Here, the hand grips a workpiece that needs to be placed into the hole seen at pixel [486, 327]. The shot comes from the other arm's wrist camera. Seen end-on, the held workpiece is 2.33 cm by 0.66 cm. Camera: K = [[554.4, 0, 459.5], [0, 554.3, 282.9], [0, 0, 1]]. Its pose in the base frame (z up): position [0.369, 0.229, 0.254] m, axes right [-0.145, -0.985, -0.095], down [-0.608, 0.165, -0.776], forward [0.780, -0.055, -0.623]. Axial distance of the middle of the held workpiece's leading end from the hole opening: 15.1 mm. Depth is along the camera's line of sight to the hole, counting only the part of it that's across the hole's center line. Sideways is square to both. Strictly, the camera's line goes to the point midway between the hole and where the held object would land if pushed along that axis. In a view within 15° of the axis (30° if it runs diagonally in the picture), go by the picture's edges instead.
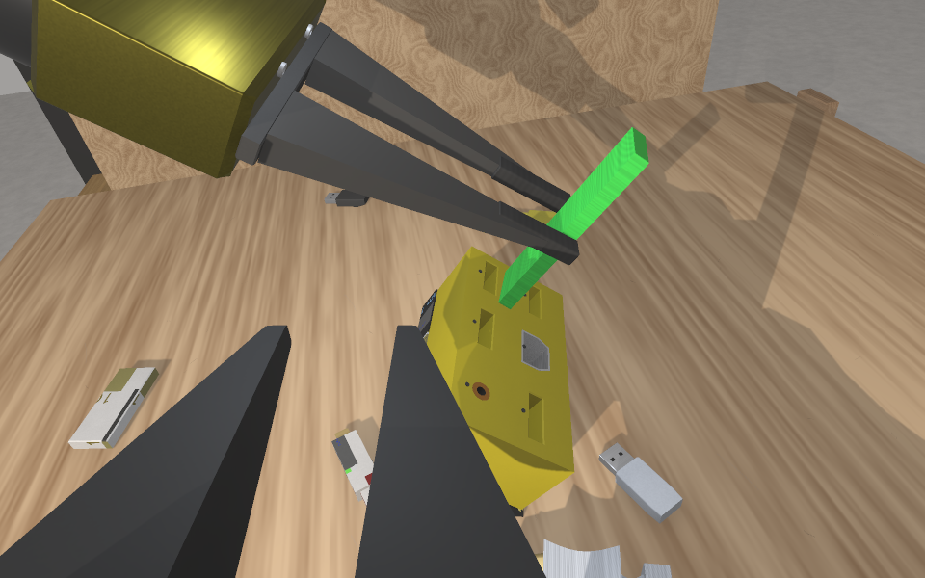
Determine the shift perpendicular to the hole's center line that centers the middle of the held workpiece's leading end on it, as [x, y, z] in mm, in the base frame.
[-12.9, 4.2, 0.7]

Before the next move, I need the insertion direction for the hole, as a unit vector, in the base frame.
[0.14, 0.57, -0.81]

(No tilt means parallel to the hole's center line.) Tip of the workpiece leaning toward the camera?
No

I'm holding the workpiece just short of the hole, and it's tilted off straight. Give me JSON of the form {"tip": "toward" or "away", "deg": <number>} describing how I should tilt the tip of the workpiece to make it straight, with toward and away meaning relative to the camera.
{"tip": "toward", "deg": 2.6}

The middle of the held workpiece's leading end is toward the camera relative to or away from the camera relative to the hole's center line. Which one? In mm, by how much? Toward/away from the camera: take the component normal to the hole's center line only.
away, 12.8 mm

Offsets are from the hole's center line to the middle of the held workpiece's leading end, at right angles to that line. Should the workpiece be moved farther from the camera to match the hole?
No

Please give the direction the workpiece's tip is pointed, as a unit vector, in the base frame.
[0.19, 0.55, -0.81]

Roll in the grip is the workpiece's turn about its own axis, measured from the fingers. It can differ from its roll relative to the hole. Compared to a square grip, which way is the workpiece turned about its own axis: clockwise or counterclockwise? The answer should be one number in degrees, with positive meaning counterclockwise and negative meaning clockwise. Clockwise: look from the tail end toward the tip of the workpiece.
-9.3

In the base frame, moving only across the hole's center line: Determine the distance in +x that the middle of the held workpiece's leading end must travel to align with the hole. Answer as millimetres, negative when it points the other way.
-12.9

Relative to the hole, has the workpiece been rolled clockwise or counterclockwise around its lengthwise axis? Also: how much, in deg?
clockwise, 5.0°
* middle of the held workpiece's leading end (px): (507, 290)
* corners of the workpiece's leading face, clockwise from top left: (505, 272), (516, 278), (510, 309), (498, 302)
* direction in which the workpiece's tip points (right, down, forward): [-0.49, 0.61, 0.62]
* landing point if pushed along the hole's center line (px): (490, 309)
